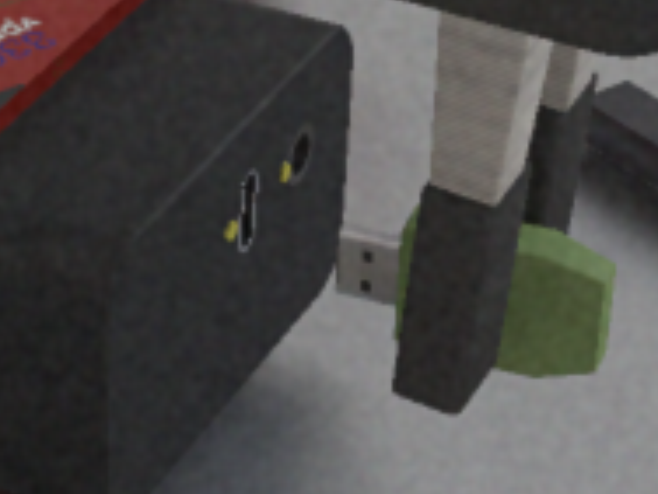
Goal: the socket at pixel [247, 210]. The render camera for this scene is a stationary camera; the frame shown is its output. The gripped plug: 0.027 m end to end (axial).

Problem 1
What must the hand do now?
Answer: Swing the gripped plug's back end 3° toward the bottom of the picture and 4° to the near side, pivoting on its tip. Twist it 3° clockwise, as seen from its back end. Move the gripped plug 0.002 m toward the top of the picture and 0.013 m to the far side. Then slide it straight in.
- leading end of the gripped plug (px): (339, 257)
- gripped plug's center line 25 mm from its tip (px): (581, 313)
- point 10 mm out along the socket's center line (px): (333, 234)
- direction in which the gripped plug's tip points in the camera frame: [-0.93, -0.23, 0.29]
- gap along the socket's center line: 0.016 m
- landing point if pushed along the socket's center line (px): (198, 217)
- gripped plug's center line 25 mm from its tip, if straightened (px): (574, 324)
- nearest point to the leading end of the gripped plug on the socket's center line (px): (384, 249)
